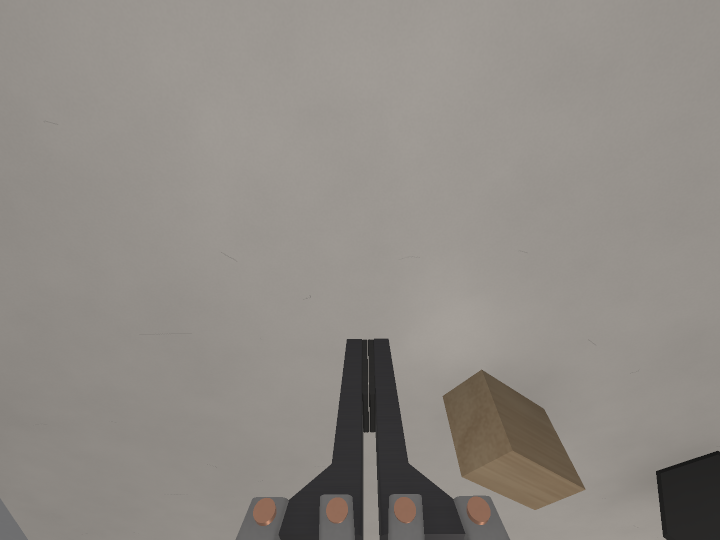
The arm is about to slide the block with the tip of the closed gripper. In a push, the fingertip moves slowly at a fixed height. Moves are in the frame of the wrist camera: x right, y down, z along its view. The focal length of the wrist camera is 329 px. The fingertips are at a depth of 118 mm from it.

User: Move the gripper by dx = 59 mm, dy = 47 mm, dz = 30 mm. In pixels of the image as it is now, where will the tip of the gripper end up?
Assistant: (496, 445)

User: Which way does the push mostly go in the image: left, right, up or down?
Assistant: right

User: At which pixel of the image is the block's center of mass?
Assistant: (507, 438)

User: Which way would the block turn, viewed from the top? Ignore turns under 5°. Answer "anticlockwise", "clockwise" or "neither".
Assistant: neither
